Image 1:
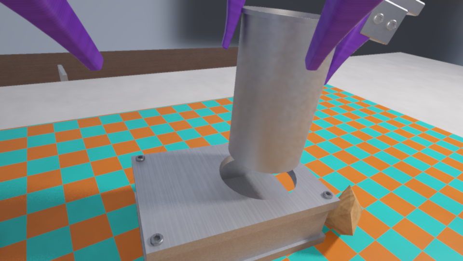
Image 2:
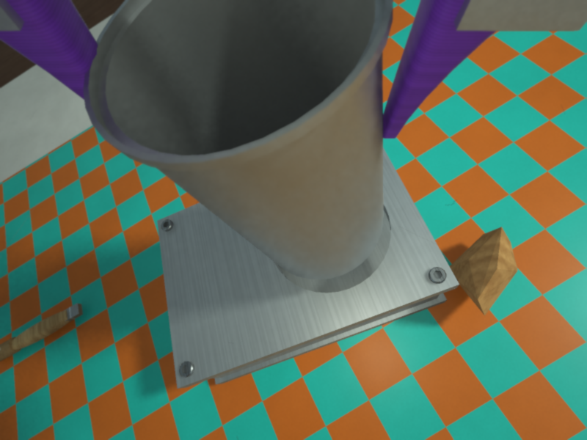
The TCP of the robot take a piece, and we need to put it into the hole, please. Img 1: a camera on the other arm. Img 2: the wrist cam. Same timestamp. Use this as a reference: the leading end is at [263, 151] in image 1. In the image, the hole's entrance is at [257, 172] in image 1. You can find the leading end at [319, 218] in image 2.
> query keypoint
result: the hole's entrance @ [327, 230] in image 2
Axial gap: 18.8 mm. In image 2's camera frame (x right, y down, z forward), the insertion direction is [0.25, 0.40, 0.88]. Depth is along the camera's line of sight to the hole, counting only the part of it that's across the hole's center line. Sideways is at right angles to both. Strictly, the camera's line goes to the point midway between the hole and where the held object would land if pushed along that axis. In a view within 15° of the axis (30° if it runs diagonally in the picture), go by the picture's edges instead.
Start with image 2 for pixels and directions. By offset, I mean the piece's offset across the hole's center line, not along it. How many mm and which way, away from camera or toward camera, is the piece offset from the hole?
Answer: 2.5 mm toward the camera.
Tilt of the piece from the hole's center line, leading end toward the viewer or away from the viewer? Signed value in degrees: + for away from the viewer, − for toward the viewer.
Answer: 0.3
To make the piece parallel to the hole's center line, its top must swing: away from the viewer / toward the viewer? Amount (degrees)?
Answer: 0.3° away
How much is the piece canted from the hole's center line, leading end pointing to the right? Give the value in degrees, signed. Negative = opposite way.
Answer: -0.2
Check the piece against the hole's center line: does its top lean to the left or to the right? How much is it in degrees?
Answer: 0.2° right
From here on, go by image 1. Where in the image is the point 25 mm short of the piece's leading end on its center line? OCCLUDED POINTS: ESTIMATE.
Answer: [271, 115]
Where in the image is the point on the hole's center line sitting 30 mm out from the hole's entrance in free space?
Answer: [265, 133]
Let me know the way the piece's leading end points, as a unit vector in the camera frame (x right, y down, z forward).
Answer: [-0.11, 0.87, 0.47]
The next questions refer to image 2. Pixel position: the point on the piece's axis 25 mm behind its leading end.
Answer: [304, 187]
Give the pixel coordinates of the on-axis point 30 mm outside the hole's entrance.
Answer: [311, 199]
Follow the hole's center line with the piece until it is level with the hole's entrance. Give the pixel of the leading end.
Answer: [328, 236]
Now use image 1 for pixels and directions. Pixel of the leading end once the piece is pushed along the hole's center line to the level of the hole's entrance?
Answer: [259, 174]
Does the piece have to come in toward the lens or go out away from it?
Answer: out
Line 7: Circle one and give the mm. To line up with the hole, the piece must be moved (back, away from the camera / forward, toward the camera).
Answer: Back, away from the camera, 2.2 mm
